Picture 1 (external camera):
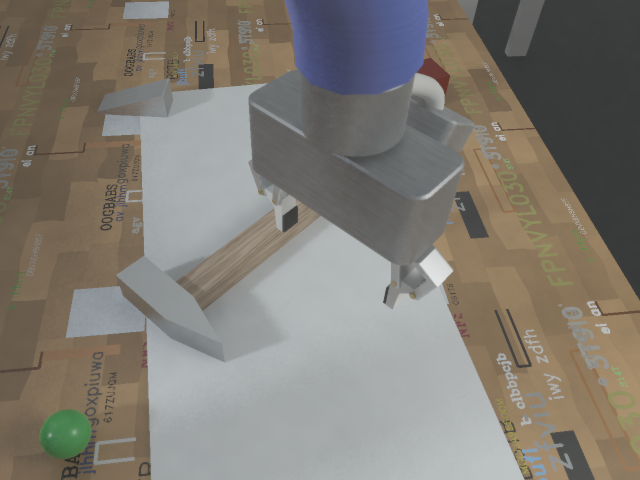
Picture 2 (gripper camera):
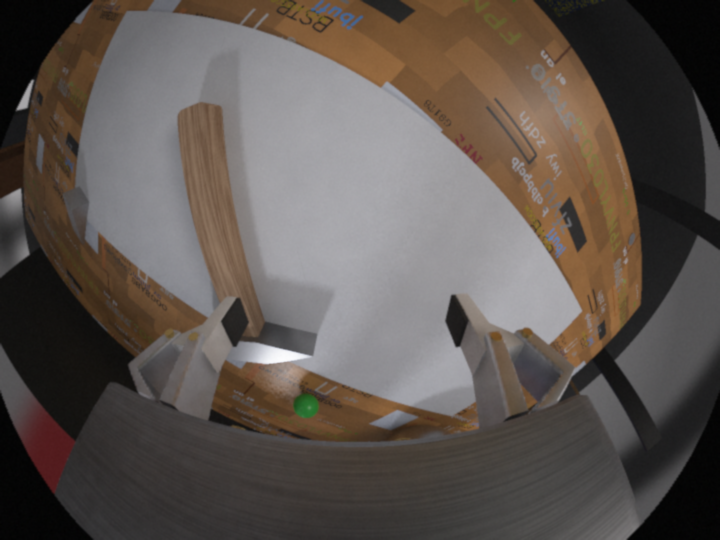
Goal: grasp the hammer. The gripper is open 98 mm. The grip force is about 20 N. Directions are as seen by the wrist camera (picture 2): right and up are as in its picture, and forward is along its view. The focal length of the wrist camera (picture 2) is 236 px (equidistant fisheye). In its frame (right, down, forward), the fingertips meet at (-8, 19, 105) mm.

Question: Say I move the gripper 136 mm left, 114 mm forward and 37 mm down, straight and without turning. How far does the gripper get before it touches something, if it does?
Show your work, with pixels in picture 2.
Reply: Path of the gripper's tip: (342, 311) to (224, 322)
Height above the table: 79 mm to -2 mm
After 159 mm, a finger hits the hammer at (277, 330).
Answer: About 159 mm
